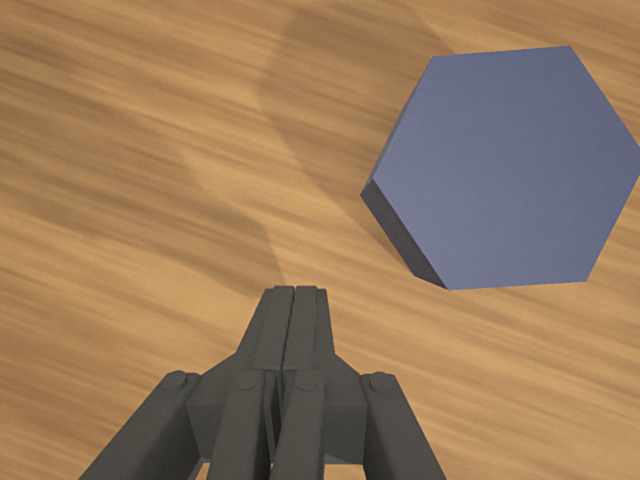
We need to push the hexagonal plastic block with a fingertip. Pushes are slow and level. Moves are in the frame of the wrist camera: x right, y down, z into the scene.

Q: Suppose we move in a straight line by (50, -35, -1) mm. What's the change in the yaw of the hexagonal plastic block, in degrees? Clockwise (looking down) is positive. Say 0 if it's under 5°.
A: 0
